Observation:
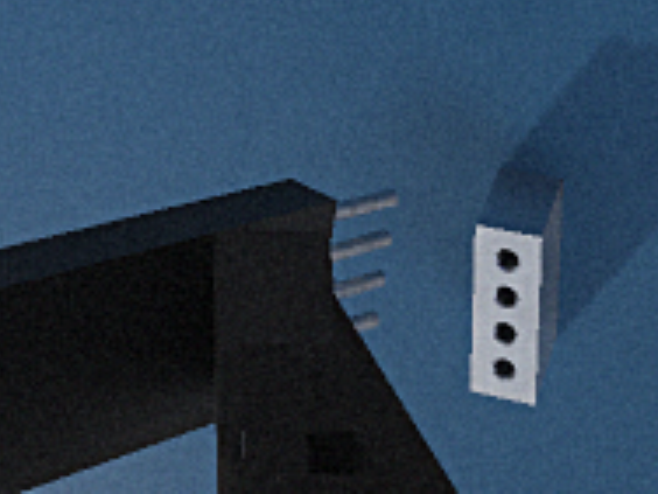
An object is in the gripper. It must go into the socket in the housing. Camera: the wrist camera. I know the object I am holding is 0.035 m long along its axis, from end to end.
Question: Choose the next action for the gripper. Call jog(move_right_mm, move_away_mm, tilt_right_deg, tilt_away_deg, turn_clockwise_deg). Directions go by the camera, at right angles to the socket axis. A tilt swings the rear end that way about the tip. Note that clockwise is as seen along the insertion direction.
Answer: jog(8.0, 2.9, 28, 5, -2)

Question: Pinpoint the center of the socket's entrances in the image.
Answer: [505, 315]

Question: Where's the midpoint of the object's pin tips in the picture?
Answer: [382, 258]

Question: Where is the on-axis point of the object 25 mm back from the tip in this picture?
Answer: [70, 351]

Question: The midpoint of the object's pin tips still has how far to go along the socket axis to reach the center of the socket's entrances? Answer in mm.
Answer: 4.6 mm

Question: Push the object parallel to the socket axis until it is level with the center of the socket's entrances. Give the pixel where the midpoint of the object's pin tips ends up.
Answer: [401, 219]

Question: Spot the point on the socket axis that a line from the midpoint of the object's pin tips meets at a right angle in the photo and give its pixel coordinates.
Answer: [489, 358]
